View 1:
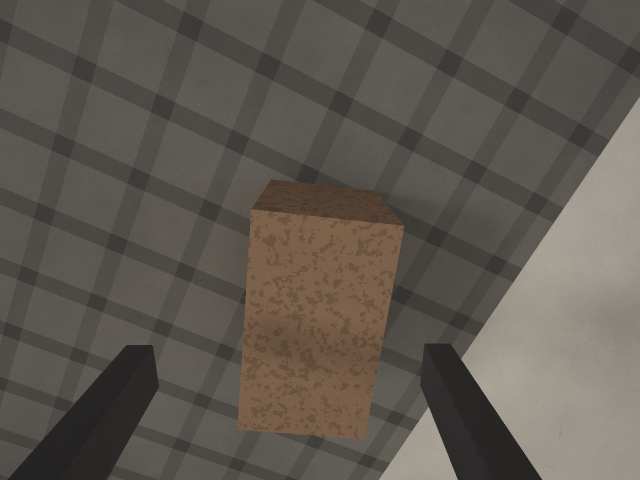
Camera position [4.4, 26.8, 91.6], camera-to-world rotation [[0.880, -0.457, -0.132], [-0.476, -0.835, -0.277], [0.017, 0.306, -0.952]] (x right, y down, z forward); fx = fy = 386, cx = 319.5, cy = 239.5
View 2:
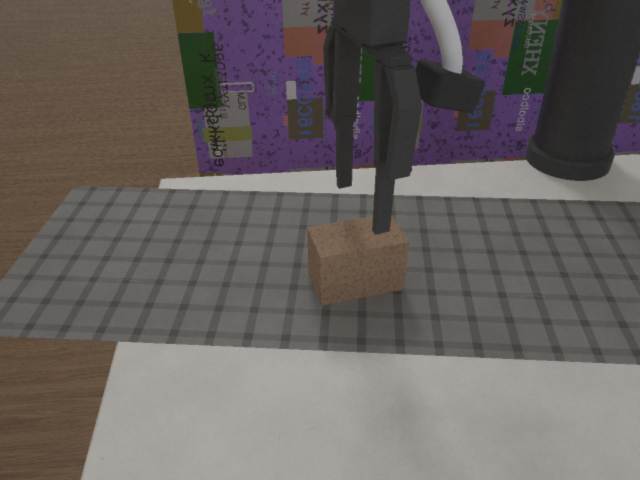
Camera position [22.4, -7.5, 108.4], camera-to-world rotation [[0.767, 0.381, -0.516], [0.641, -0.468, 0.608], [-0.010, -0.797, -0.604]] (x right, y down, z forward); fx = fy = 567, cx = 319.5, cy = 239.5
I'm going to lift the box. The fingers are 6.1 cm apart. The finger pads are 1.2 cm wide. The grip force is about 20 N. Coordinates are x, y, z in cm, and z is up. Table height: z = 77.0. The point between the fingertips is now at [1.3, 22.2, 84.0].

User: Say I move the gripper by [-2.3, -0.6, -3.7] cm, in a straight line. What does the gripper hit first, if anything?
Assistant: The box

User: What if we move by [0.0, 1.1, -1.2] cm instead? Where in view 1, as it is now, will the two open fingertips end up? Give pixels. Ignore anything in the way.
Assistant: [149, 304] and [391, 303]

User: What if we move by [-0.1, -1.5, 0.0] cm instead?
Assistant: [188, 416] and [441, 414]

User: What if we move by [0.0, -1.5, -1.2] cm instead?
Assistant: [205, 381] and [432, 379]

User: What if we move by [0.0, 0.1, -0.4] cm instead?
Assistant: [159, 353] and [415, 352]

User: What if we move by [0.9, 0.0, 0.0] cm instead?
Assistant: [188, 351] and [457, 349]

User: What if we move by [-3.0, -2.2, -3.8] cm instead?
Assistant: [164, 381] and [340, 380]

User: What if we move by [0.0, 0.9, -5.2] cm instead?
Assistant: [198, 255] and [371, 254]
